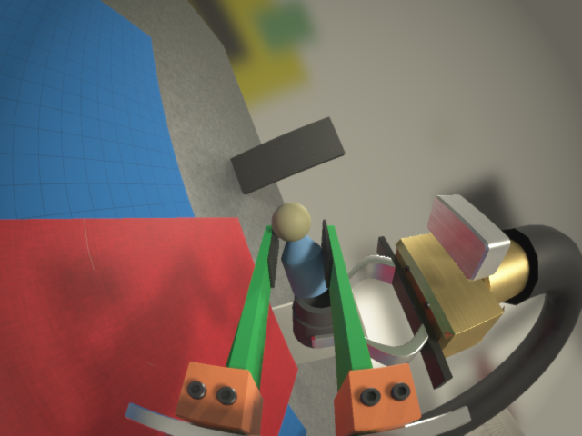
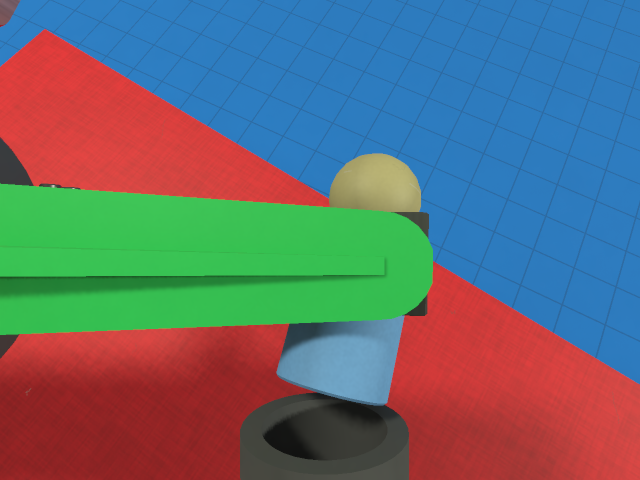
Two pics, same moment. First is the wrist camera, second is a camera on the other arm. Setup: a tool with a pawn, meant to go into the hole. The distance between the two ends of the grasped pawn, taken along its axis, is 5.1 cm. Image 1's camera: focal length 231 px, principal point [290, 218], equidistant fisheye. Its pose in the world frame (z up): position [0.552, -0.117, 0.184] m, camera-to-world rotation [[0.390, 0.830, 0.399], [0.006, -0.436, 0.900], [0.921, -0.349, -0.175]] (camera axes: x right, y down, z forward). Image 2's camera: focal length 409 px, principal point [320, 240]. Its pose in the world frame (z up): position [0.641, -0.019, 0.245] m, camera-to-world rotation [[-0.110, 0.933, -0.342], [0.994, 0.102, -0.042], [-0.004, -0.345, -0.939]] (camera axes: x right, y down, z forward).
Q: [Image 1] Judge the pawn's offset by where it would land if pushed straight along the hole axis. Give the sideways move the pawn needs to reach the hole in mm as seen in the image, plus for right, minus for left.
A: +5.5 mm

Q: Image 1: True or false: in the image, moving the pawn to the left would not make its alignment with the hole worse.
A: False

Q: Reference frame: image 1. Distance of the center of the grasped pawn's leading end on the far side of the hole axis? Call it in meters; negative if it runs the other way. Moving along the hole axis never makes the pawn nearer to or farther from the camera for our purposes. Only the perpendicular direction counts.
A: 0.0003

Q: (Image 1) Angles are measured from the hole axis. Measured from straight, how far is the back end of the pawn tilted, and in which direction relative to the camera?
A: 11.9°, away from the camera

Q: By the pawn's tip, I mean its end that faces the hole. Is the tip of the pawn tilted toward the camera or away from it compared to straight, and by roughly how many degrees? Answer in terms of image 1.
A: Toward the camera, 11.9°
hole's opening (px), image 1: [320, 292]
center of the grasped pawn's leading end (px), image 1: [311, 286]
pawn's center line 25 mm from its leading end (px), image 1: [299, 249]
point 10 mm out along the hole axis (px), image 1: [321, 281]
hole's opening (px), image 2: [324, 425]
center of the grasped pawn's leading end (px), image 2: [330, 389]
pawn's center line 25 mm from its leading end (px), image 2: [358, 268]
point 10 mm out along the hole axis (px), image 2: [324, 371]
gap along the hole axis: 0.0047 m
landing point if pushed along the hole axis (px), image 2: [330, 412]
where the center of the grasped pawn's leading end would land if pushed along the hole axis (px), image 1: [311, 291]

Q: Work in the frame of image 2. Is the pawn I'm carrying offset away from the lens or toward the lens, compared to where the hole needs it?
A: It's offset away from the lens.

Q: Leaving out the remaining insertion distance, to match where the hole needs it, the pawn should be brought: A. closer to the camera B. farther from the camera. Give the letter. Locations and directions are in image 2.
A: A

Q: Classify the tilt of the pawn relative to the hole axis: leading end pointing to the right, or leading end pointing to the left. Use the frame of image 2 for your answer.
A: left

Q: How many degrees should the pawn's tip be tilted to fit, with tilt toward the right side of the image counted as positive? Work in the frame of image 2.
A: 13.9°
